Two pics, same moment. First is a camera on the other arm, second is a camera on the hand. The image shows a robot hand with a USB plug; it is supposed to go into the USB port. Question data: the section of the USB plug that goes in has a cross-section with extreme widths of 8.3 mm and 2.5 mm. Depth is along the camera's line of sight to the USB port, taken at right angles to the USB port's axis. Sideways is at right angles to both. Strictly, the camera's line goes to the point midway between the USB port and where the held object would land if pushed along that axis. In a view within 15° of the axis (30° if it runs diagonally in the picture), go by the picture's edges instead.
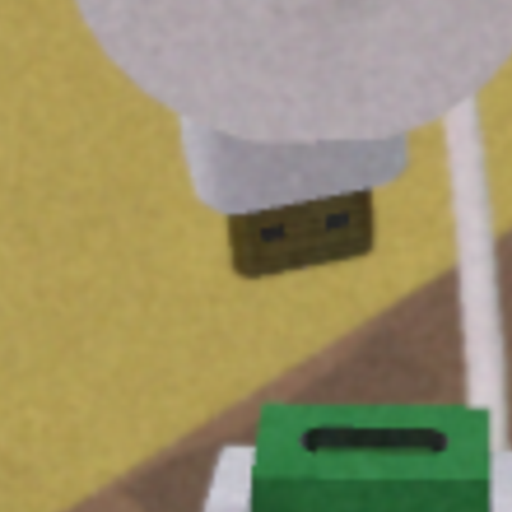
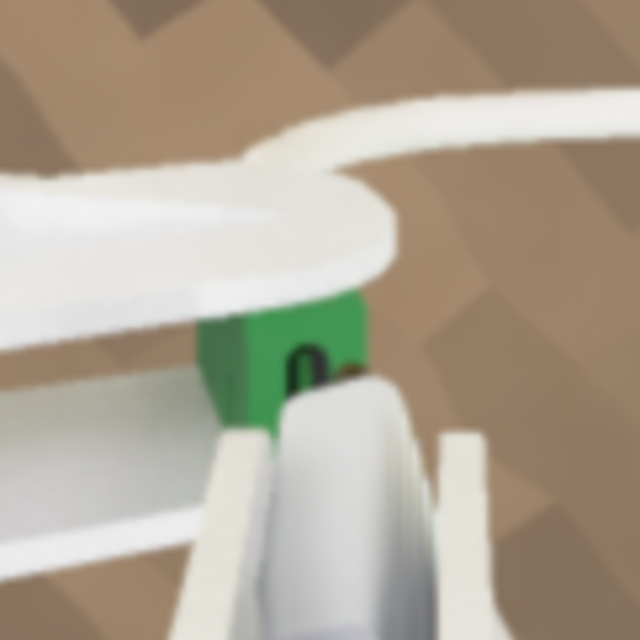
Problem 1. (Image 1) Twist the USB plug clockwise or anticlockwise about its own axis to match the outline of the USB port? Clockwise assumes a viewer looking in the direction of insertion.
Clockwise

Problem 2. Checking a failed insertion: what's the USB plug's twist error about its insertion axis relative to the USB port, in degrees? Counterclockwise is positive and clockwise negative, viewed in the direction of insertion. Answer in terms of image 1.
17°

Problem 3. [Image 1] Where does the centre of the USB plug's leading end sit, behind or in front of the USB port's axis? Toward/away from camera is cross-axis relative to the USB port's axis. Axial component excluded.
Behind

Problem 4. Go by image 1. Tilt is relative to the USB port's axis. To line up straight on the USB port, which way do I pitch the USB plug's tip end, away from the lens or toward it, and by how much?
Toward the lens, 14°

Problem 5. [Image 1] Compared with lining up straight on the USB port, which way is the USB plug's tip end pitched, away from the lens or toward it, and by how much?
Away from the lens, 14°
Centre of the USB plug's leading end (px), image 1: (303, 256)
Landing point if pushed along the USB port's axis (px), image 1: (308, 426)

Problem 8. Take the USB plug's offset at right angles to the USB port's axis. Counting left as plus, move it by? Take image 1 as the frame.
-3.8 mm

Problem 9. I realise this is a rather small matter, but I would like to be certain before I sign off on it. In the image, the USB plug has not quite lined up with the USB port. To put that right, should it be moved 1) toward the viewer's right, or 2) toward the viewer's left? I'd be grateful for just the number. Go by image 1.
1
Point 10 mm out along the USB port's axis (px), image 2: (338, 470)
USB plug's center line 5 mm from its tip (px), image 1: (298, 189)
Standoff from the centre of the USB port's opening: 11.4 mm
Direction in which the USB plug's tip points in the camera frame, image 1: [0.03, 0.72, 0.70]

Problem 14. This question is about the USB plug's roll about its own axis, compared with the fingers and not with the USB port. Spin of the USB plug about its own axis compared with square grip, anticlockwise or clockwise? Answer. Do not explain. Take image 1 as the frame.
Anticlockwise

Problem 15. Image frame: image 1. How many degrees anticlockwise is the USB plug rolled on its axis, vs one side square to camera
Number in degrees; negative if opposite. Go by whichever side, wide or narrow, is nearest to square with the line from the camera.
+10
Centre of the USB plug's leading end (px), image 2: (365, 420)

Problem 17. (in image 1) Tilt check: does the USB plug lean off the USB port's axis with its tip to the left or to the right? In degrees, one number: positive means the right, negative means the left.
+2
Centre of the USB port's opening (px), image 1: (373, 440)
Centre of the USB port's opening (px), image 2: (307, 404)
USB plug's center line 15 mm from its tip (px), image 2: (356, 529)
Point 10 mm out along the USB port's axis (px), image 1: (372, 291)
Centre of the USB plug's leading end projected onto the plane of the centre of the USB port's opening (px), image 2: (328, 348)

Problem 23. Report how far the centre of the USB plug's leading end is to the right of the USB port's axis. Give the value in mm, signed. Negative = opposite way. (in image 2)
+2.9

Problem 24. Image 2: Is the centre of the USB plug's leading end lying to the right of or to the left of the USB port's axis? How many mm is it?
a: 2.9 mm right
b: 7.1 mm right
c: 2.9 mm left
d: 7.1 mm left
a
